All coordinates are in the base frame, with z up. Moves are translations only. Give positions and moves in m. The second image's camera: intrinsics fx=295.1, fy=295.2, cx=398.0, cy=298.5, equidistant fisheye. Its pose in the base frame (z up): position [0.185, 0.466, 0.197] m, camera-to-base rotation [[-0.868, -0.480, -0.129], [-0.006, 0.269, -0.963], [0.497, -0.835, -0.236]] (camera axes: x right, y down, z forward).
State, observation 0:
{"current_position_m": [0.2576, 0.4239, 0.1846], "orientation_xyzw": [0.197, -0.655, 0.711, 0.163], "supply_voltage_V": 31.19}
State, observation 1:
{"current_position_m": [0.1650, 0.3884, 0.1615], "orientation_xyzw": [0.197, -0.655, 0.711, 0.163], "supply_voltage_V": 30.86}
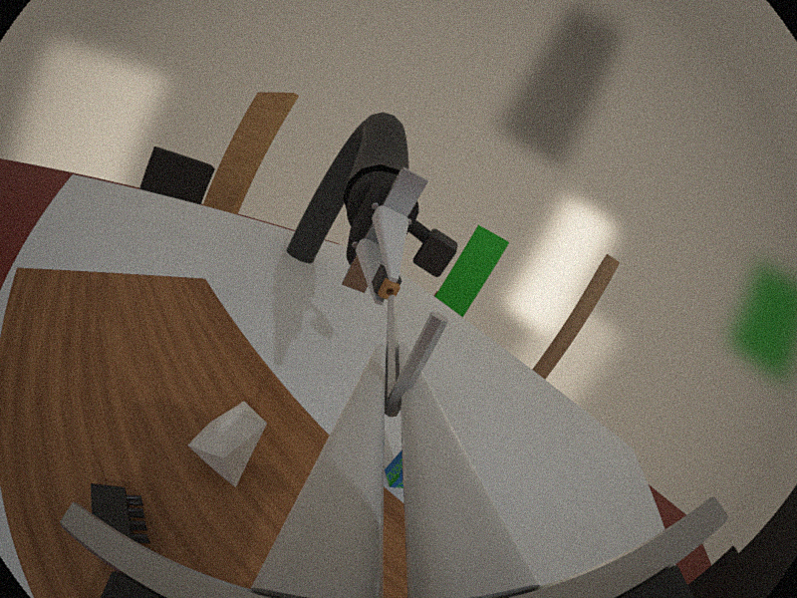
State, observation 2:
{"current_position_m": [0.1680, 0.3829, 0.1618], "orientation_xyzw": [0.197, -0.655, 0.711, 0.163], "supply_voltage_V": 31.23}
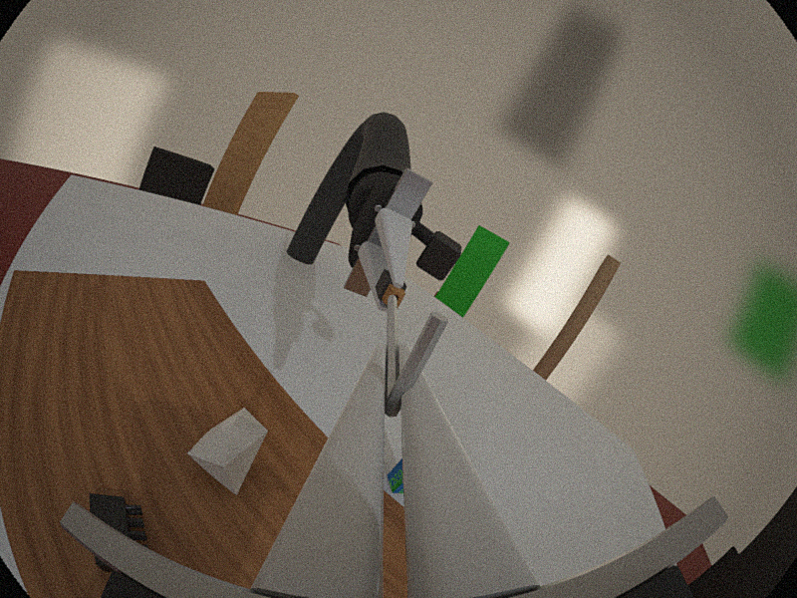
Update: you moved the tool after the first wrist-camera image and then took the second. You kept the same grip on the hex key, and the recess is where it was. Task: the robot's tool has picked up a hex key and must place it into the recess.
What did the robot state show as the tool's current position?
[0.1680, 0.3829, 0.1618]
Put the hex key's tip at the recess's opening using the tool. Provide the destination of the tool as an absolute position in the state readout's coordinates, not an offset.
[0.1656, 0.3716, 0.1595]
